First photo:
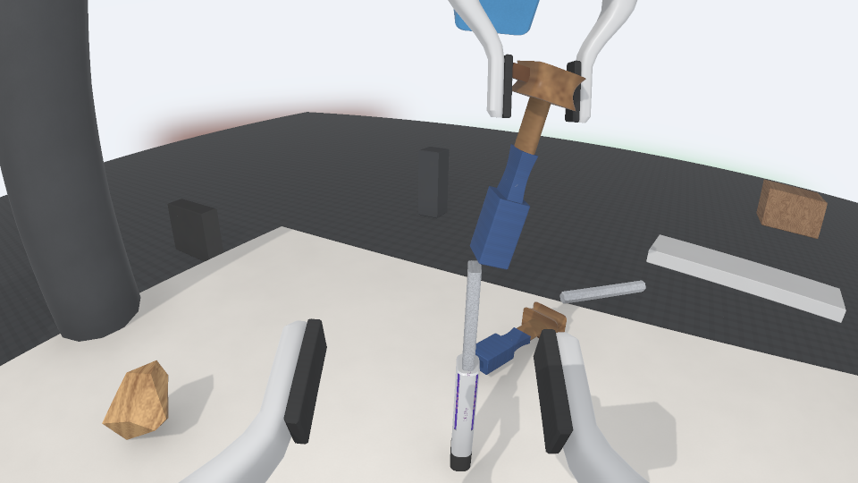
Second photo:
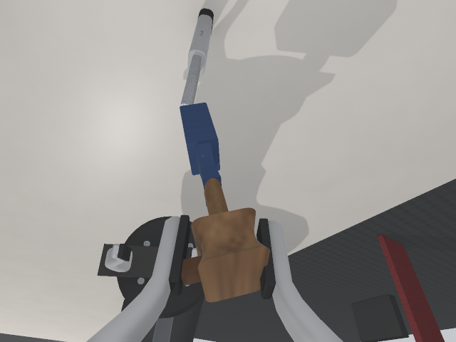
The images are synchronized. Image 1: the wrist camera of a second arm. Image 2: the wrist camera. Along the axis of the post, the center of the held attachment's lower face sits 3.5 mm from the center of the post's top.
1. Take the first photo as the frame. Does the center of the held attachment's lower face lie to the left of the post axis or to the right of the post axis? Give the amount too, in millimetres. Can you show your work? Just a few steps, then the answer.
Leading end at [488, 257], post at [474, 266]
Gap along the axis ≈ 3.5 mm
Pushed straight on, it lands at [487, 267]
Its miss has a component of 12.6 px right
Scale that way ≈ 2.92 px/mm
Offset = 12.6 / 2.92 = 4.3 mm
=> 4.3 mm right
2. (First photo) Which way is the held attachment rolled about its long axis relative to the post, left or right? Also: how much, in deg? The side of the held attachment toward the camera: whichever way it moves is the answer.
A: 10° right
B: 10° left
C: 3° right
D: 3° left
A
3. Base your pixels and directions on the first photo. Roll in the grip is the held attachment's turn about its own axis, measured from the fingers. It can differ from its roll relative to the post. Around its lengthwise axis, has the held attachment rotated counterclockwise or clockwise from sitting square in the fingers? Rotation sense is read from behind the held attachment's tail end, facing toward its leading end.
Counterclockwise
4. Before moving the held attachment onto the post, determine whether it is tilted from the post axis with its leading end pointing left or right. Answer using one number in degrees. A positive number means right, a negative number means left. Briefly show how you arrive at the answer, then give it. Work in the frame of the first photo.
Leading end at [488, 257]
50 mm back along its center line: [535, 115]
If it were straight, that would be at [497, 109]
The difference has a component of 39.0 px right
At about 3.21 px/mm, that's 39.0 / 3.21 = 12.1 mm
Its tail end leans asin(12.1 / 50) = 14° that way, so its leading end points left
=> -14
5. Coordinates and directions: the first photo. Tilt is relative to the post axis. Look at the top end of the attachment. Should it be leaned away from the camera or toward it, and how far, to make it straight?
Toward the camera, 5 degrees
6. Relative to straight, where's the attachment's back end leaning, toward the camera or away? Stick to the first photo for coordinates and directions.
It's leaning away from the camera.
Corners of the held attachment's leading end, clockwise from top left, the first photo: [469, 245], [496, 251], [508, 270], [478, 264]
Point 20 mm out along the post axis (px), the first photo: [478, 211]
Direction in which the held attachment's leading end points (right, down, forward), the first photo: [-0.27, 0.90, 0.33]
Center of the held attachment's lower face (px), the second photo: [195, 120]
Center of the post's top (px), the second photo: [185, 113]
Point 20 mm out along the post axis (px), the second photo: [178, 147]
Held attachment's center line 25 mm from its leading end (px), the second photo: [205, 162]
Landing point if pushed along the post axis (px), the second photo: [196, 114]
